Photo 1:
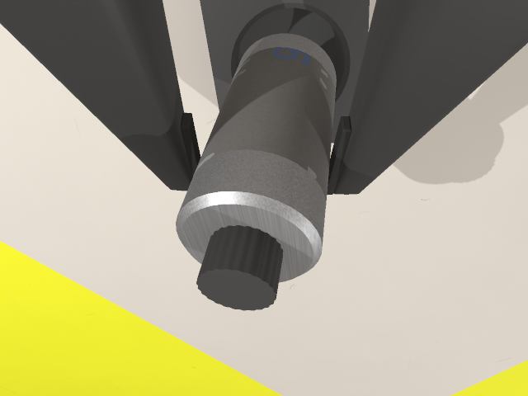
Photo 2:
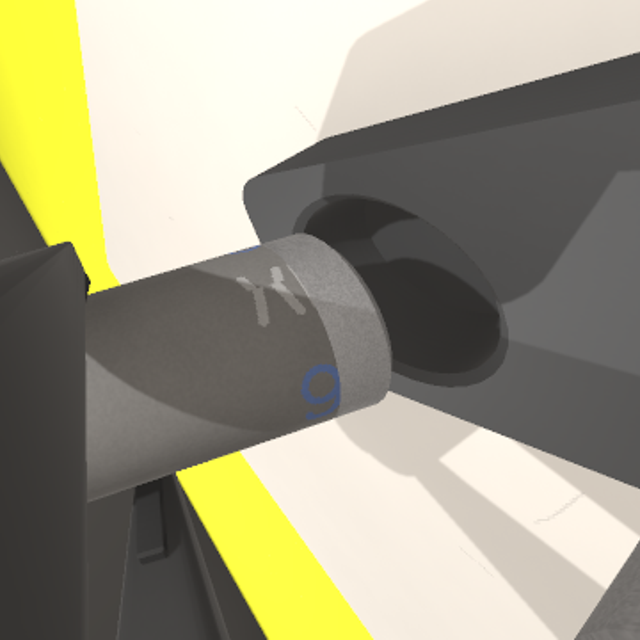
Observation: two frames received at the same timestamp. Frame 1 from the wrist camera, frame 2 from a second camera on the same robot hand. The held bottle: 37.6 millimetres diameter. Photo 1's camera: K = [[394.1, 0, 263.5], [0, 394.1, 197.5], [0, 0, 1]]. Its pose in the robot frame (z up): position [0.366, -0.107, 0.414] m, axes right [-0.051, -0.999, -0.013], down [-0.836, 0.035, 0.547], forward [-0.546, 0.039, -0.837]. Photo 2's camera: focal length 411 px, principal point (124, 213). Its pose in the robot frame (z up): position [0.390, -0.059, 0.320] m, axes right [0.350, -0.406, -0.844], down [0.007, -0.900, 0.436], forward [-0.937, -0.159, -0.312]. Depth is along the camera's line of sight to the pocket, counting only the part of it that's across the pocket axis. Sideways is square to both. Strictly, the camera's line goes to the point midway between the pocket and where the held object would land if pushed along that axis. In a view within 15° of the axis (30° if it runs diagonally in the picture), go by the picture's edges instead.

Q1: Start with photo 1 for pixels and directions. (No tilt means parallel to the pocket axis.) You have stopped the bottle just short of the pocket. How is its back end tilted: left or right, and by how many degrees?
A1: Left, 11°
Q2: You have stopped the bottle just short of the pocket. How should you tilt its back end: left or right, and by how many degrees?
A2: Right, 11°
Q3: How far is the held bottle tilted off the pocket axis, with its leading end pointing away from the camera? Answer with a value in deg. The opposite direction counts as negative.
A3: -13
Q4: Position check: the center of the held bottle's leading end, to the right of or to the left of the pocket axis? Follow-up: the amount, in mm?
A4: left, 1.9 mm
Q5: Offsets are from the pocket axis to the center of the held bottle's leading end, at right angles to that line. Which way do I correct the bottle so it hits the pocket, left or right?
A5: right
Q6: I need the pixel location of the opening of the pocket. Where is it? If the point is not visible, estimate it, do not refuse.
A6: (290, 68)
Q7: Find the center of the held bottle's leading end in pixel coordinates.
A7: (286, 79)
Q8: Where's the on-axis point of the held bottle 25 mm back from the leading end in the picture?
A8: (277, 118)
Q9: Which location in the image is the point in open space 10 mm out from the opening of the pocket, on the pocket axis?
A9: (291, 75)
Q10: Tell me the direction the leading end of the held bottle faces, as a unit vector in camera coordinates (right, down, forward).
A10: [0.17, -0.74, 0.66]
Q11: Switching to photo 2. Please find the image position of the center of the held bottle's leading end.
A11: (332, 312)
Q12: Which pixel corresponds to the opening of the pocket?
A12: (376, 289)
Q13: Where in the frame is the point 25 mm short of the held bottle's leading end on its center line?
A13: (226, 345)
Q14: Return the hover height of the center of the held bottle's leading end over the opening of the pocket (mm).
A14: 13.7 mm
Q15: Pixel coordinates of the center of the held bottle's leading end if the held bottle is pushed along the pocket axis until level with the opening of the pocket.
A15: (373, 282)
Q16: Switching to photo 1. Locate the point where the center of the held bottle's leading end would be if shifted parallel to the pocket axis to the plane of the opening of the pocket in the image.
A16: (285, 69)
